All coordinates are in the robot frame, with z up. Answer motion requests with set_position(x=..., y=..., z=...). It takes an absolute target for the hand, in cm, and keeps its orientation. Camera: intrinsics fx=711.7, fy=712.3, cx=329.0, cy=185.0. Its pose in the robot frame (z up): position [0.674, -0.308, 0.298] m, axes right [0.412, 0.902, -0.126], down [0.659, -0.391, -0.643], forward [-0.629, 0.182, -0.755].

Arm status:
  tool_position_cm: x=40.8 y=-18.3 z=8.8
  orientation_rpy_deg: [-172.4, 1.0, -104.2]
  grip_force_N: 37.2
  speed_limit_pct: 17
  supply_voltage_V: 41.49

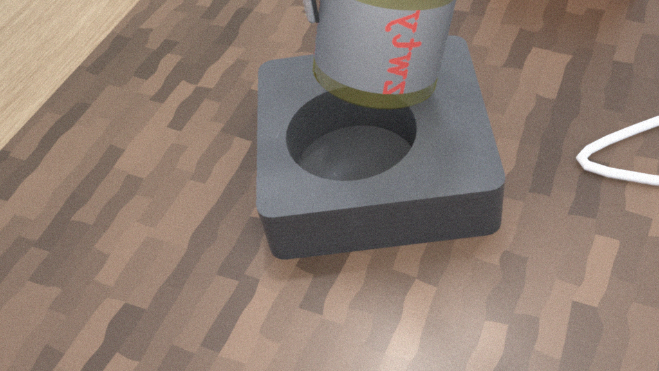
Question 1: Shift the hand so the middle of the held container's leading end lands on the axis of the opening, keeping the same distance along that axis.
set_position(x=42.4, y=-20.6, z=8.8)
